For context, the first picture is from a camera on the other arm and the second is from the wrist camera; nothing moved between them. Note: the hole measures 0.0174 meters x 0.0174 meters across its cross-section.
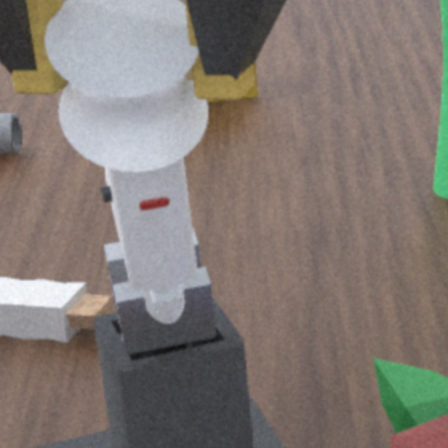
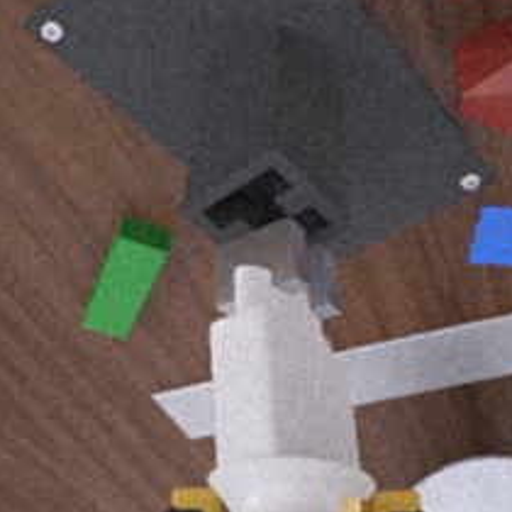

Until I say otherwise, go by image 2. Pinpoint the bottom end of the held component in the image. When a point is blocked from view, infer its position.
(274, 250)
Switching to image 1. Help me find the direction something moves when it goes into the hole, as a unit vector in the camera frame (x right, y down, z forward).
[0.08, 0.90, 0.42]
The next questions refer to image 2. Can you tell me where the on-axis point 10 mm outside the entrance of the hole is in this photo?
(264, 255)
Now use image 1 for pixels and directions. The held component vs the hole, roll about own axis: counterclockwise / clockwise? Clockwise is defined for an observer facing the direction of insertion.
clockwise
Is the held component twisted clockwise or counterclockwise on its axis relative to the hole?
clockwise
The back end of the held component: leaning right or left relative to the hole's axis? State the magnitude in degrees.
left, 1°
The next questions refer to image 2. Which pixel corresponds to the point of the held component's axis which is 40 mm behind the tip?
(293, 457)
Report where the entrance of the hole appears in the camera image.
(265, 218)
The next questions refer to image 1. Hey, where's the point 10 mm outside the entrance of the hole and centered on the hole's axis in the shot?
(160, 281)
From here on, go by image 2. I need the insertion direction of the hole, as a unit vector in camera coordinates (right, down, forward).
[0.03, -0.84, 0.54]
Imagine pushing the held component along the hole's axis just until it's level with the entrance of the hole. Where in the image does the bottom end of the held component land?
(275, 233)
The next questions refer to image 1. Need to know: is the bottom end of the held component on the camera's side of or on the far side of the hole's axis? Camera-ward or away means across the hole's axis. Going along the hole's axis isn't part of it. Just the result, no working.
camera's side
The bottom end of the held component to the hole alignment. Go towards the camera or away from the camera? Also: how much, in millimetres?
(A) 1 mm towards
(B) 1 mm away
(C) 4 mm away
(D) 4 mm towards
C
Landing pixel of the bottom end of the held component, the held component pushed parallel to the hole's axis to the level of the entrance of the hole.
(167, 340)
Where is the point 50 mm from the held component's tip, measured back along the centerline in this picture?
(128, 79)
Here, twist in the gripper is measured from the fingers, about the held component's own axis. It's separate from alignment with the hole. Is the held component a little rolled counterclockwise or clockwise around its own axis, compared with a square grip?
counterclockwise
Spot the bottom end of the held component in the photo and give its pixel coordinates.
(164, 317)
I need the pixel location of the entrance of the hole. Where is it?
(166, 330)
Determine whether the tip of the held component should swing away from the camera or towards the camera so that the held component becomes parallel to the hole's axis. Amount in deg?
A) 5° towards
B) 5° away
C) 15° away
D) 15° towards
D
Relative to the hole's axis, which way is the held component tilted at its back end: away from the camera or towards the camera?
towards
